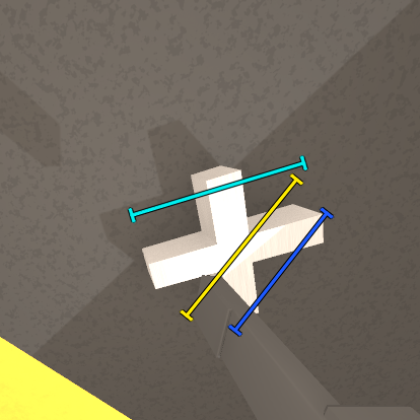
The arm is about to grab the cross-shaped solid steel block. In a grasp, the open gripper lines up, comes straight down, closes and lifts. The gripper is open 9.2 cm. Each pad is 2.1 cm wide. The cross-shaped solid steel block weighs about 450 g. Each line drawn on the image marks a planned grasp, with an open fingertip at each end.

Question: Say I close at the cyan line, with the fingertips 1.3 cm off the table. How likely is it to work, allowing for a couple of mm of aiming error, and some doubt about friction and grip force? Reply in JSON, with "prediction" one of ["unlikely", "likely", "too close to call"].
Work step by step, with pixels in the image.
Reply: Open fingertips: (131, 215) and (303, 163)
Way in: clear.
The fingers overlap it by 0.7 cm from their tips.
Width at the pads: 1.7 cm
Once gripped, the pads press on it head-on.
Weight: about 450 g
Center of mass: (225, 245), 3.7 cm horizontally from the middle of where it's gripped
The pads can hold that.
Answer: {"prediction": "likely"}
